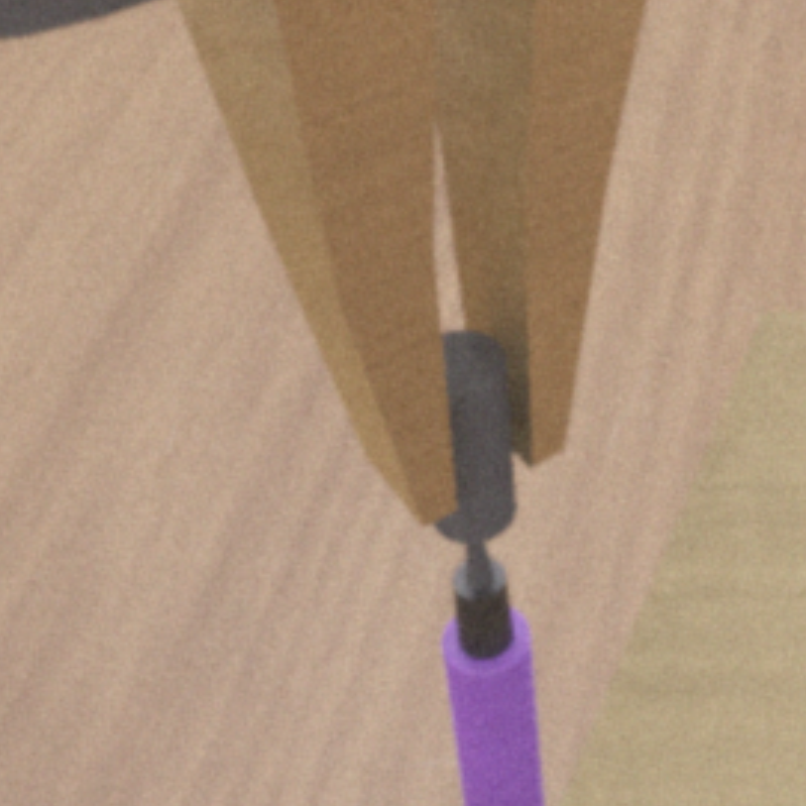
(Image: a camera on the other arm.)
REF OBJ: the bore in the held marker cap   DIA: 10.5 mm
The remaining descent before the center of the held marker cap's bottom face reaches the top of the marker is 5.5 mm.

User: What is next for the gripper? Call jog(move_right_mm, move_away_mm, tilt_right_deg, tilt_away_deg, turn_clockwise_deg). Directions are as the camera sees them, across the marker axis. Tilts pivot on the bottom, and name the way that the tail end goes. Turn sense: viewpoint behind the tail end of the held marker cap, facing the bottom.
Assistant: jog(-0.3, -0.3, 0, 0, 0)
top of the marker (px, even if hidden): [474, 535]
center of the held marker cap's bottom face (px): [473, 511]
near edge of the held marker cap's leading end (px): [477, 545]
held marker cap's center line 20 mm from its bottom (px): [465, 424]
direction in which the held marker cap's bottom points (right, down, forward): [-0.05, 0.77, 0.63]
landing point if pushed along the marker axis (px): [476, 533]
